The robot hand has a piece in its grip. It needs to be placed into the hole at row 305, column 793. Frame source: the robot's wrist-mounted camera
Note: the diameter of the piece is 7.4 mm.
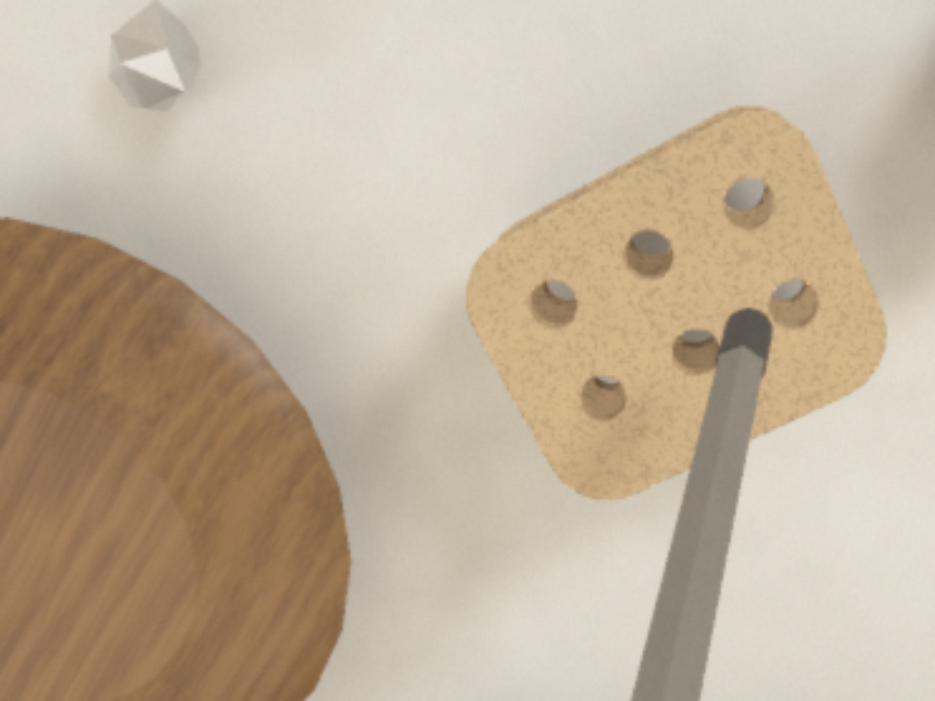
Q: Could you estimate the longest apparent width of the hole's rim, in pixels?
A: 50 px

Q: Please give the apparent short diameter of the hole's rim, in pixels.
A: 47 px

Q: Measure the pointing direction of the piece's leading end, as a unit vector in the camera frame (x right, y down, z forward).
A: [0.18, -0.62, 0.76]

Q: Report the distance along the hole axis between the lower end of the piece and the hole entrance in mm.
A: Can't tell exactly from nearly end-on: probably 4 to 25 mm. A look from the side would settle it.

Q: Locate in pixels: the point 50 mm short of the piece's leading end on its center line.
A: (707, 516)

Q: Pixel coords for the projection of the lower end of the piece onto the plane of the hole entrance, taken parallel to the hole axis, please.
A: (744, 302)

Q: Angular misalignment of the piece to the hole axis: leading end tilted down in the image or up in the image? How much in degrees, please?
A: up, 14.4°

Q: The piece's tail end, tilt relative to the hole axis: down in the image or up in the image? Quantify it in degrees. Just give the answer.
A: down, 14.4°

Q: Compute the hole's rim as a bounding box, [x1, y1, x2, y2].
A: [769, 280, 818, 329]

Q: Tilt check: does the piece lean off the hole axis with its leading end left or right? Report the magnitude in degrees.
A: right, 7.8°

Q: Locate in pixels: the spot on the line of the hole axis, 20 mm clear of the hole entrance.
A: (804, 331)

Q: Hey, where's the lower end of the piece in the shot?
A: (749, 327)

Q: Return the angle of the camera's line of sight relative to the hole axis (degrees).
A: 12.3°

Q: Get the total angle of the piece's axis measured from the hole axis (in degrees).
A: 16.4°
